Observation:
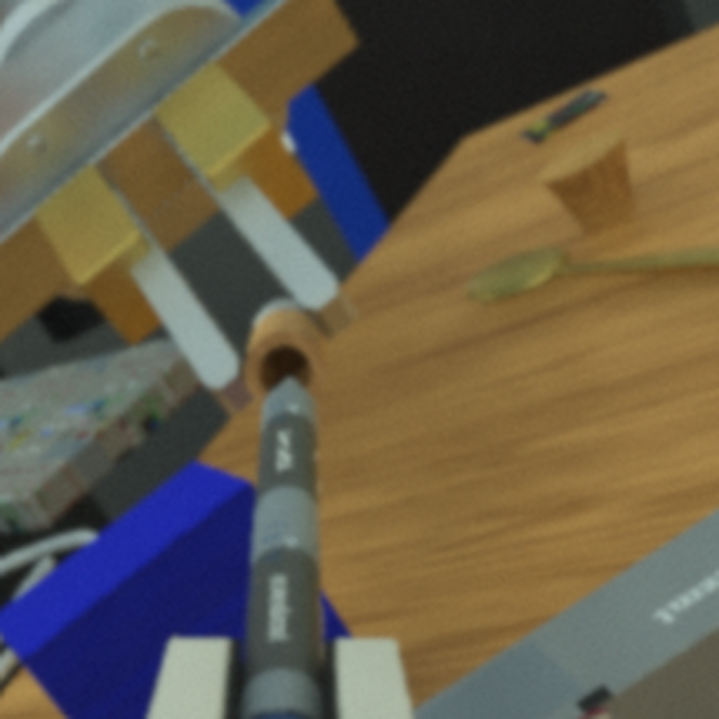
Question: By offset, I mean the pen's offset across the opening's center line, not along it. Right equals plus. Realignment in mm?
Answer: -1.6 mm
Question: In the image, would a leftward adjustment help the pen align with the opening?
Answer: Yes
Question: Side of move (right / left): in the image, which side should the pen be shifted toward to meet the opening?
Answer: Left
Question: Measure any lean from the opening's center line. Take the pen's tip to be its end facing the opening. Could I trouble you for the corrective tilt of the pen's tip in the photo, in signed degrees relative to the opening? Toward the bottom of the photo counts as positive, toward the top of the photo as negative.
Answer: +4.6°
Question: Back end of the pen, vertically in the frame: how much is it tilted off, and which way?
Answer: 4.6°, down
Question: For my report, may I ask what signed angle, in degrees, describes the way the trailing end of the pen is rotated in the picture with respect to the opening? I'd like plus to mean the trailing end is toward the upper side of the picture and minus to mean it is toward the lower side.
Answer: -4.6°
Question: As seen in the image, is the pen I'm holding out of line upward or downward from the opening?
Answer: upward
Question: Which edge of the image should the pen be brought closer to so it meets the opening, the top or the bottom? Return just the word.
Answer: bottom
